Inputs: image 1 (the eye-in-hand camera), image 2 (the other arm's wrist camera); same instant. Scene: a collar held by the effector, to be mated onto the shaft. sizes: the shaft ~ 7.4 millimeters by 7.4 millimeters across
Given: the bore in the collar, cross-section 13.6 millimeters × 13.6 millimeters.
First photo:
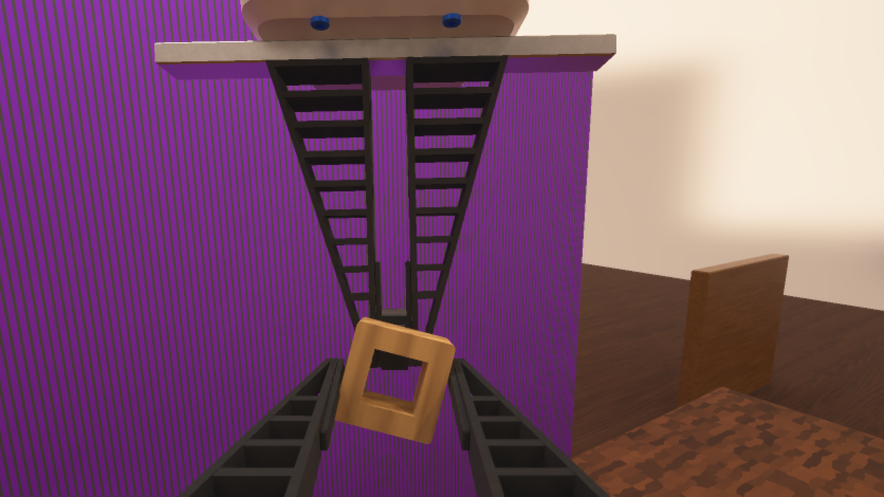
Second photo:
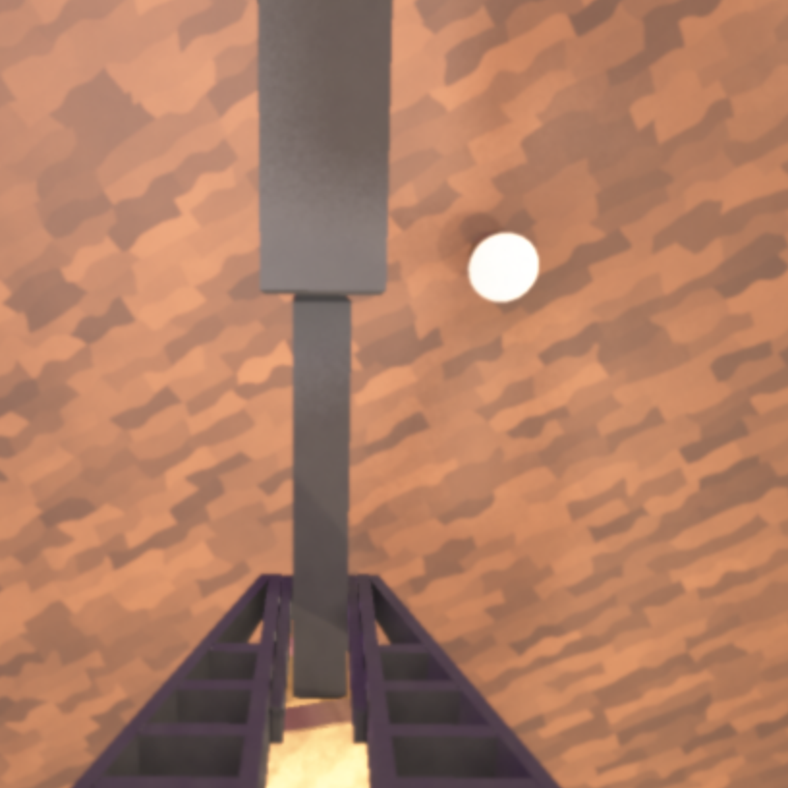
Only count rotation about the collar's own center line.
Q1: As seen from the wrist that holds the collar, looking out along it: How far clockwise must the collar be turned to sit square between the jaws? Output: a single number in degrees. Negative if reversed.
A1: -14
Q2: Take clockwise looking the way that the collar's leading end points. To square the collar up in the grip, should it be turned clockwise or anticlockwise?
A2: Anticlockwise
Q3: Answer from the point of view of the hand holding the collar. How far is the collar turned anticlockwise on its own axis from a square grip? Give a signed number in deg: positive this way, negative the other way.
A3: -14
